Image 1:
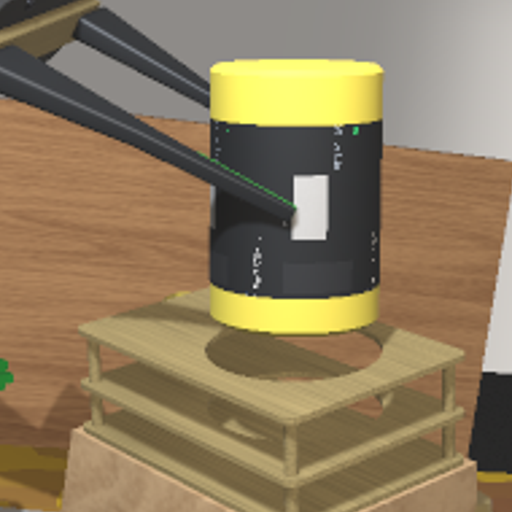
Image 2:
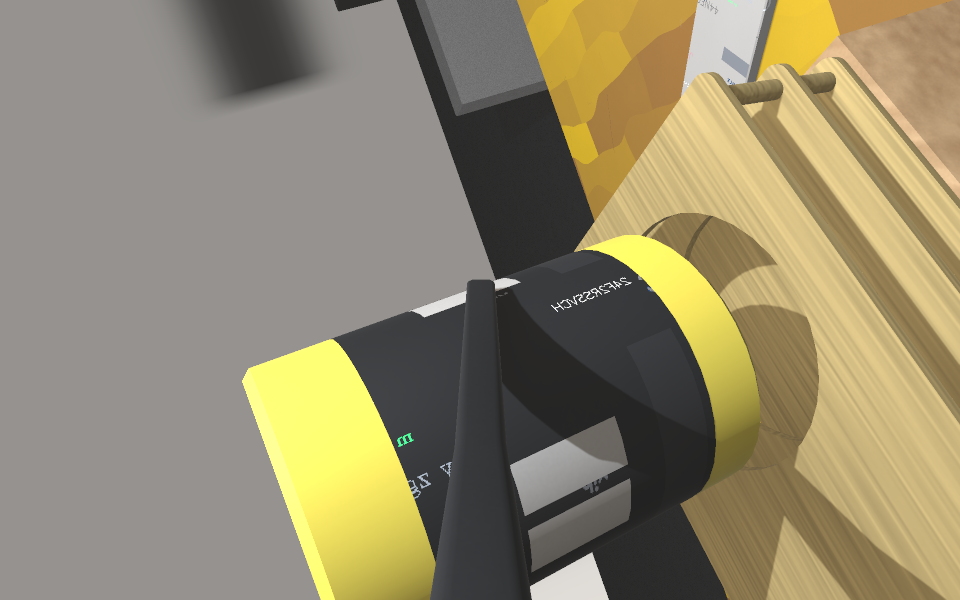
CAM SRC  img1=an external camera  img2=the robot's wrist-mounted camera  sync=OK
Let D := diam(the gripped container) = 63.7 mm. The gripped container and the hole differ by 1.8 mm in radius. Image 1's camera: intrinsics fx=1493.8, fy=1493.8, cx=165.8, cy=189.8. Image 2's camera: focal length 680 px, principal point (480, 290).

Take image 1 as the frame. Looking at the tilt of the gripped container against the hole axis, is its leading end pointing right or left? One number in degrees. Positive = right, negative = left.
-2
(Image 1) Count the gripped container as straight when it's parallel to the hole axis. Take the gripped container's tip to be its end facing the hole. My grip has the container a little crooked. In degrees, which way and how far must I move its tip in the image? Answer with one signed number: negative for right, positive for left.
-2°
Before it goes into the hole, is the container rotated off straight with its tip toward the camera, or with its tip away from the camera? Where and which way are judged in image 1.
It's rotated with its tip toward the camera.
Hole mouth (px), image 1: (293, 347)
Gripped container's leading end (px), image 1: (293, 317)
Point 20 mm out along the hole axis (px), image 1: (292, 298)
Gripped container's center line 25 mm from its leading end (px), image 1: (294, 252)
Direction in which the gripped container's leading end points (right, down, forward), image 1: [0.00, 0.99, 0.15]
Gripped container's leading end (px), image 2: (665, 354)
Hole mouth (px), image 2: (703, 342)
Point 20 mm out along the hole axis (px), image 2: (641, 363)
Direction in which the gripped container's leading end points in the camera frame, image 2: [0.88, -0.32, 0.35]
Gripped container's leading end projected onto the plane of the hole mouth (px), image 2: (702, 342)
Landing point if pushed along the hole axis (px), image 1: (294, 347)
